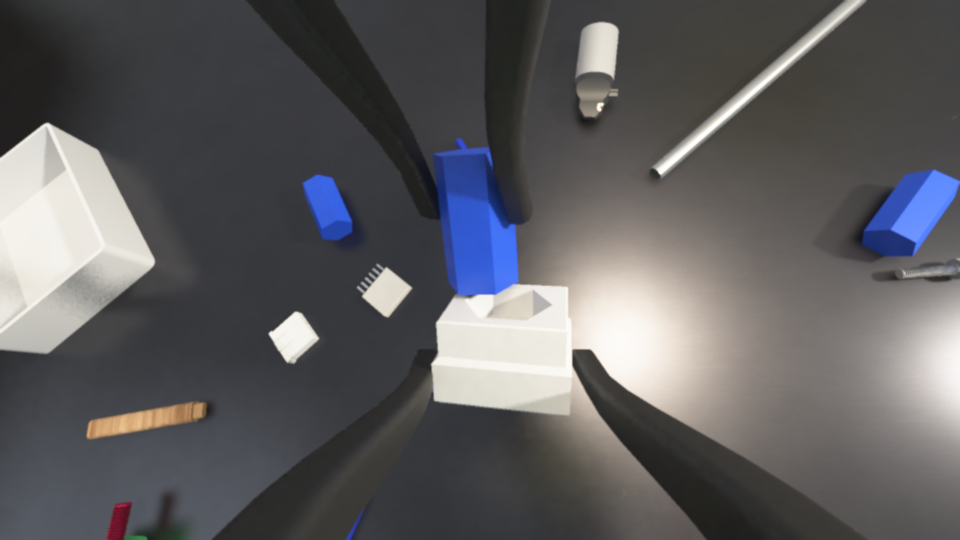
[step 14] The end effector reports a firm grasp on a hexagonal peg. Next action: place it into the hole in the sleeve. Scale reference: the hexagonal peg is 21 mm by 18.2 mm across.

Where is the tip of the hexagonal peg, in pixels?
(482, 281)

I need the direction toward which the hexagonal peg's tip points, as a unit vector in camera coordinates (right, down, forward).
[0.09, 0.93, 0.36]

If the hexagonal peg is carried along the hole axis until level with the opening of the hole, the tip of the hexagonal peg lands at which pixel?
(483, 290)

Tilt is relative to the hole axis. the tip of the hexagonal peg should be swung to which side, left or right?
left

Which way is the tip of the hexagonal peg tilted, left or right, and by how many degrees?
Right, 3 degrees

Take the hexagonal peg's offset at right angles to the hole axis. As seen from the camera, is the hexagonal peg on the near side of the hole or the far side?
far

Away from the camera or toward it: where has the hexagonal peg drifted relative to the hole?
Away from it

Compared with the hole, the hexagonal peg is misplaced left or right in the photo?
Left

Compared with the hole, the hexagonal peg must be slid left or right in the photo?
Right

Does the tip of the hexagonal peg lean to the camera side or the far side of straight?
It leans to the far side, by 3°.

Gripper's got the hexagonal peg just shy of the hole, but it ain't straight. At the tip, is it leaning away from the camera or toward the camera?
Away

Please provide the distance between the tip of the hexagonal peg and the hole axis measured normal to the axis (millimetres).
12
